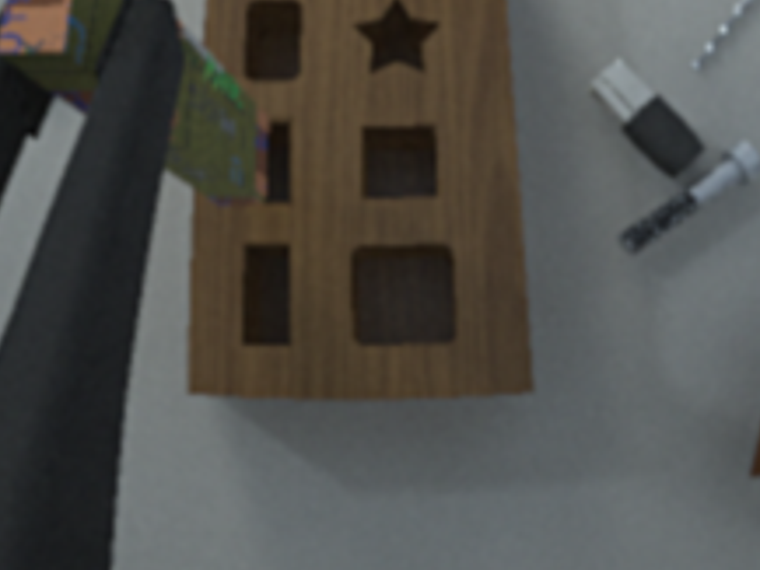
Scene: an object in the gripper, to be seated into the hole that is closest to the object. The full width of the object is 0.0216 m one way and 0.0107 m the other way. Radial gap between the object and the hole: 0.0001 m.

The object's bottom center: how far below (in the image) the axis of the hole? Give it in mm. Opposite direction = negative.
4.8
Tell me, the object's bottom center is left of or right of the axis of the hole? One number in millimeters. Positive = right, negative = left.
-2.1
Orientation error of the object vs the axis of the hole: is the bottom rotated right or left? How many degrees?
Right, 7°
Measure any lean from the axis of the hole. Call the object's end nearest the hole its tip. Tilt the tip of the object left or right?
Left
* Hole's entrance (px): (268, 162)
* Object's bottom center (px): (244, 160)
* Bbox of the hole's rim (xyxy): [246, 121, 290, 204]
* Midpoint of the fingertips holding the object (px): (98, 24)
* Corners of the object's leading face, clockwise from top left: (224, 116), (267, 115), (265, 205), (220, 205)
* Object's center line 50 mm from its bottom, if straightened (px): (193, 92)
